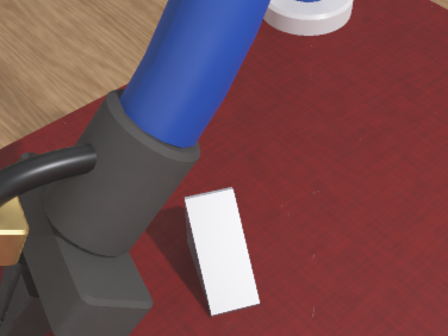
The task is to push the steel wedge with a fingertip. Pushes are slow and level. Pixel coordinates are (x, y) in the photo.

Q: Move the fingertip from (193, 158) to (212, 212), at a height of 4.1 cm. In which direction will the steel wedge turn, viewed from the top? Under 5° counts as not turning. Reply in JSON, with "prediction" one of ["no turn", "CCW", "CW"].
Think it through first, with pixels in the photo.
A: In the photo, it goes mostly down.
The center of mass is at (218, 247). Projected to the push's height, it's at (217, 224).
The push's line passes through the center of mass.
Pushing down, through the center of mass, slides it with almost no turn.
Answer: {"prediction": "no turn"}
